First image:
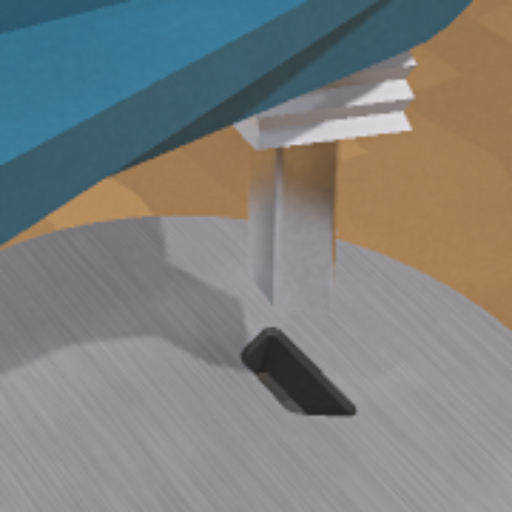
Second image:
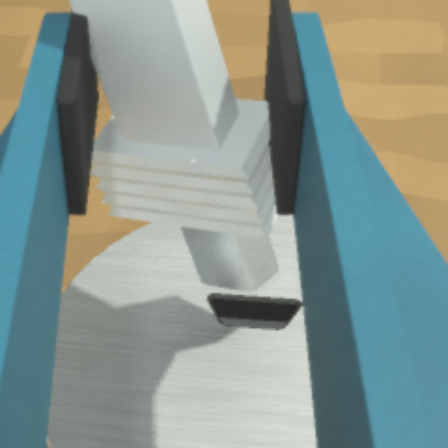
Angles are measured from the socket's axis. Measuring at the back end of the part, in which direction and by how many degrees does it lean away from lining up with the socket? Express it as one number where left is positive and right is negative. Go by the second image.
+15°

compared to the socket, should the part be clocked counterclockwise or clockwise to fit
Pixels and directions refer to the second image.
counterclockwise

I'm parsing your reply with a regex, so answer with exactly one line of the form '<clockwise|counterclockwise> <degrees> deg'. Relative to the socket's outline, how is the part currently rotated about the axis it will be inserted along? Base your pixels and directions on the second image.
clockwise 18 deg

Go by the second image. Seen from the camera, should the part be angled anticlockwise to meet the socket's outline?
Yes

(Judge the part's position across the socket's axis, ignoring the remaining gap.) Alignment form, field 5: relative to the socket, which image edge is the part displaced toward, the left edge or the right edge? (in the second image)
Left edge
